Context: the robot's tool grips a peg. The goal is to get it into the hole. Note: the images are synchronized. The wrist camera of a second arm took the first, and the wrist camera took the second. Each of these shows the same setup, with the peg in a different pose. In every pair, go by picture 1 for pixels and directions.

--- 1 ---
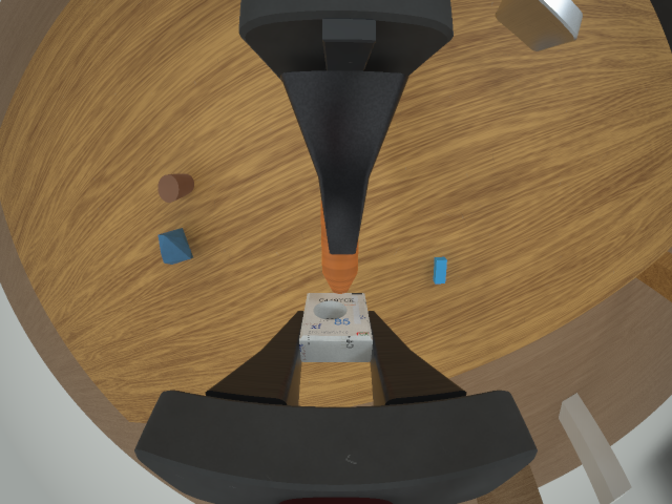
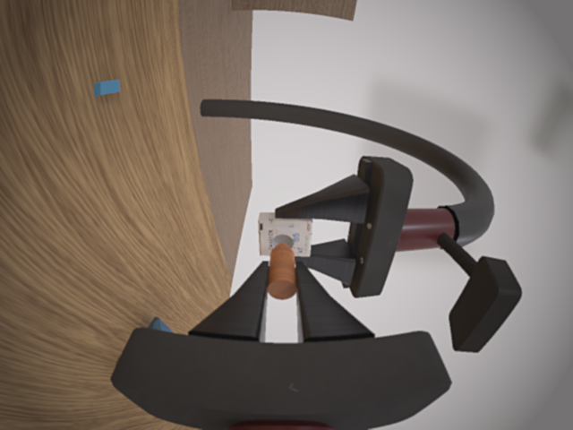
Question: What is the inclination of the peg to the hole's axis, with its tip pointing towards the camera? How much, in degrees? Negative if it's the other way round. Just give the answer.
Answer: -0.3

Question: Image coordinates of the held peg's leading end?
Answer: (339, 289)

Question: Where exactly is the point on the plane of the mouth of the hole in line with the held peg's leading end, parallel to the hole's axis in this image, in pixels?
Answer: (339, 309)

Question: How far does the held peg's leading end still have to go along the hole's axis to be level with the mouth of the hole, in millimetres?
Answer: 12.3 mm

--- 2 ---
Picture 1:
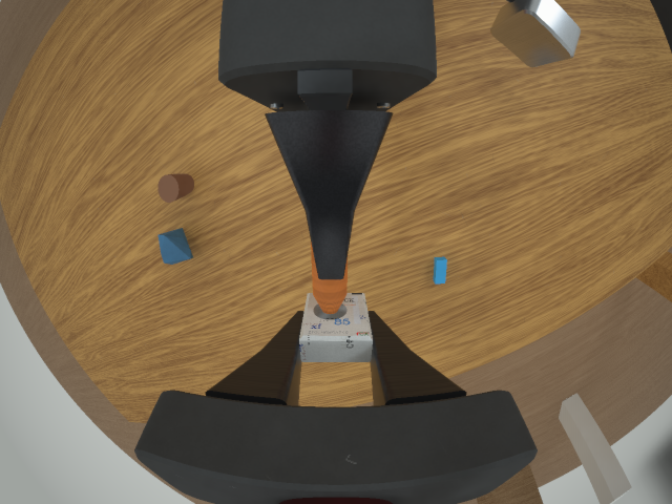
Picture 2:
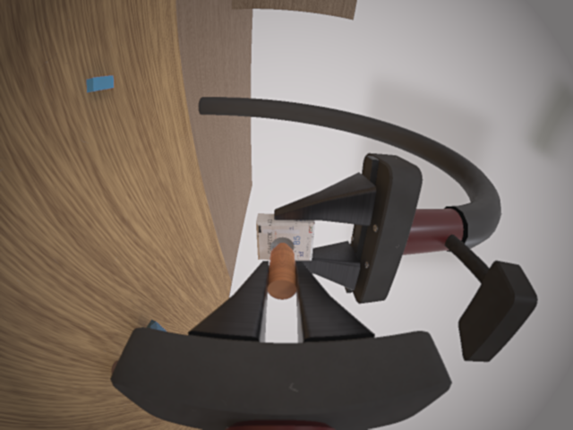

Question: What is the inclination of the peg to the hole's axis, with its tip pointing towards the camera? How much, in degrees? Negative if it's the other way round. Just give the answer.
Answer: 0.0

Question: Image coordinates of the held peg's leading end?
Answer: (330, 309)

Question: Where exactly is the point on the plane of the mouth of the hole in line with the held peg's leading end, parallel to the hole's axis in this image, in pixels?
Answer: (330, 309)

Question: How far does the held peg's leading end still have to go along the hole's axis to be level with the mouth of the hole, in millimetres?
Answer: 0.2 mm

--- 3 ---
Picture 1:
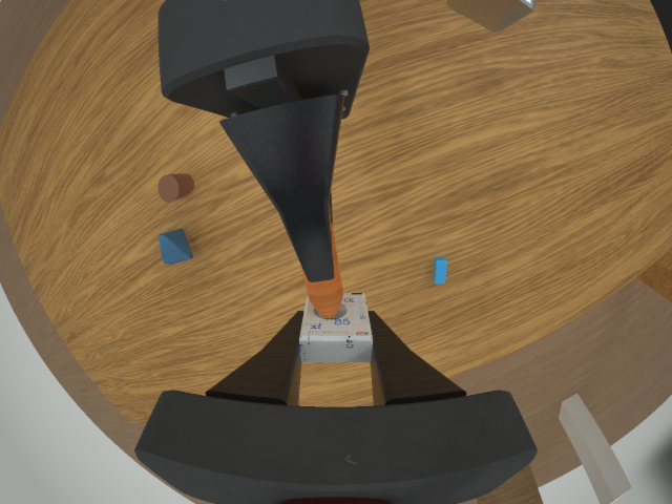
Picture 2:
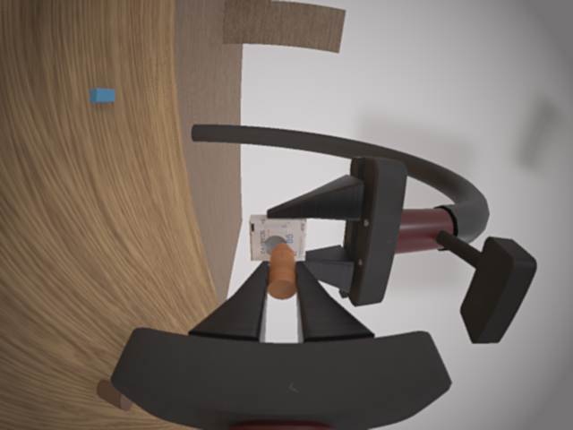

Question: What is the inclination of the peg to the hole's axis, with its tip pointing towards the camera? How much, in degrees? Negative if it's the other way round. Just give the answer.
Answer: 2.8

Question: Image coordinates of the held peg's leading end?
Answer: (329, 313)

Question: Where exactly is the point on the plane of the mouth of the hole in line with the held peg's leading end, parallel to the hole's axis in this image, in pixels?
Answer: (329, 315)

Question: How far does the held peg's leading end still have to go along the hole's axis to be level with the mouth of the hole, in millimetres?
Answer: 1.3 mm

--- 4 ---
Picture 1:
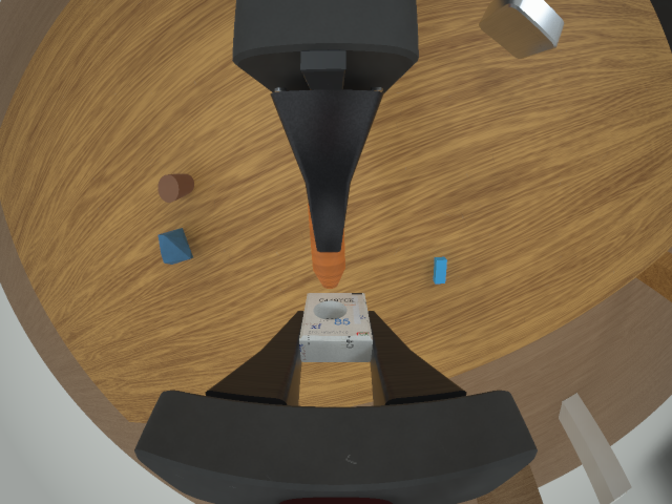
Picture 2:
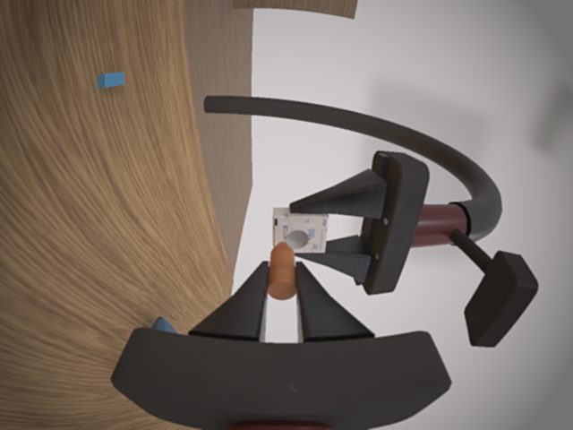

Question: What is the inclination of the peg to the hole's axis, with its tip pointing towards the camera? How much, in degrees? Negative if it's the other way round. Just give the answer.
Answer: 0.1

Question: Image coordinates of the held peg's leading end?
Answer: (330, 285)

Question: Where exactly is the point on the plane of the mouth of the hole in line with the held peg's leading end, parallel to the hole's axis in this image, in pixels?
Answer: (330, 298)

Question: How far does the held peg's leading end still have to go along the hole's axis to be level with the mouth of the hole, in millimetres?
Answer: 8.7 mm

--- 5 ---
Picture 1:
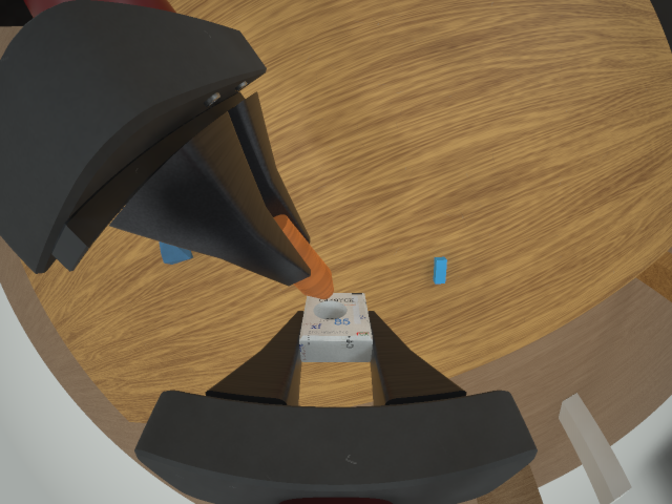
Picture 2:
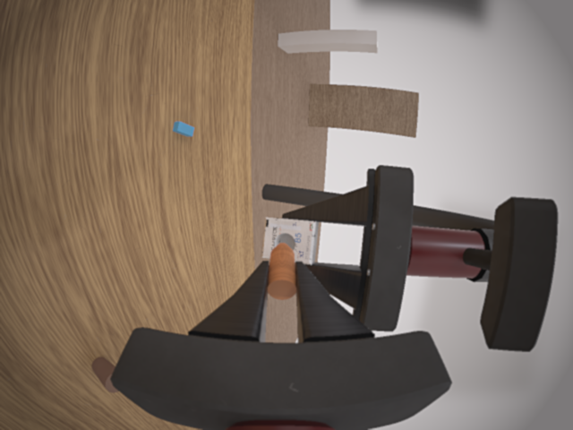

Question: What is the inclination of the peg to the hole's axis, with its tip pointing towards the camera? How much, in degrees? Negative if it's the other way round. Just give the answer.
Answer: -19.5

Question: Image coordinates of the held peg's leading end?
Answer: (326, 292)

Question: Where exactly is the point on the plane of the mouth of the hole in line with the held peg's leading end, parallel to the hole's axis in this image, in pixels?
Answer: (327, 312)

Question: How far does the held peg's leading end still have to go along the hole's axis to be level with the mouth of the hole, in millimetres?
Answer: 12.0 mm
